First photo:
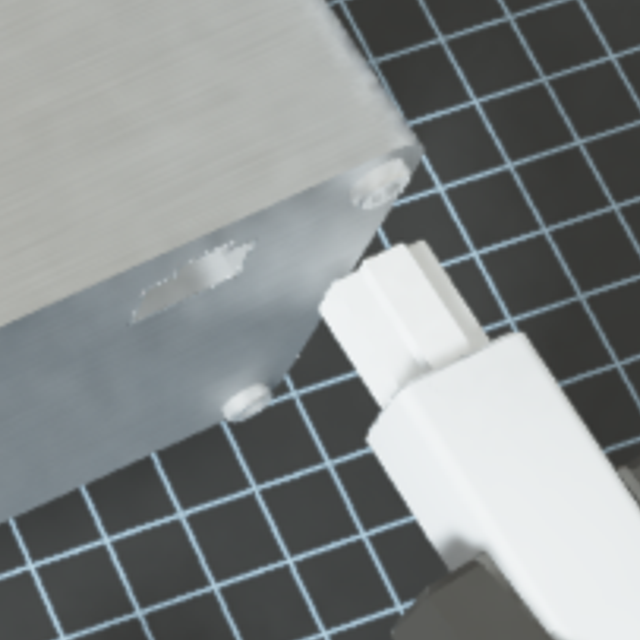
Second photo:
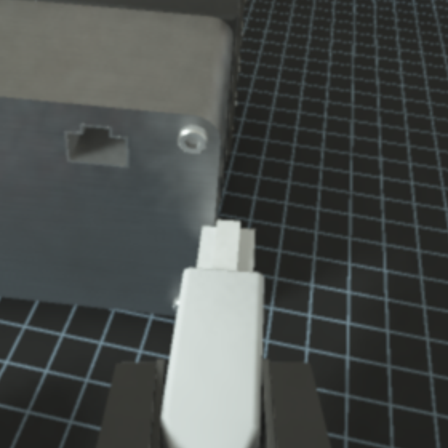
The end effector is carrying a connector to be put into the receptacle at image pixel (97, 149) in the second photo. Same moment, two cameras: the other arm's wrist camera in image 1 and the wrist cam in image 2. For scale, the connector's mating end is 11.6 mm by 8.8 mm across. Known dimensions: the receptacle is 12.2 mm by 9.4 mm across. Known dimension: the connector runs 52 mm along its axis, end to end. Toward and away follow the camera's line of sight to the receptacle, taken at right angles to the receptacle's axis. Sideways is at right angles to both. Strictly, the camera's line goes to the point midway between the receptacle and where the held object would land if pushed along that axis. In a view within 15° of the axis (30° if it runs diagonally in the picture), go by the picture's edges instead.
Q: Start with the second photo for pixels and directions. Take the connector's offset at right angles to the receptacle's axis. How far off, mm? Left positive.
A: -31.7 mm

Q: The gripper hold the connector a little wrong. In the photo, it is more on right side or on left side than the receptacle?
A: Right side

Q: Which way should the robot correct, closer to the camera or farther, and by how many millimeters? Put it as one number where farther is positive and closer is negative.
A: -17.5 mm

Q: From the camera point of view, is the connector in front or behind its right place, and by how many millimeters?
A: Behind, 17.5 mm

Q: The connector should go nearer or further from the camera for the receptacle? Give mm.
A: Nearer, 17.5 mm.
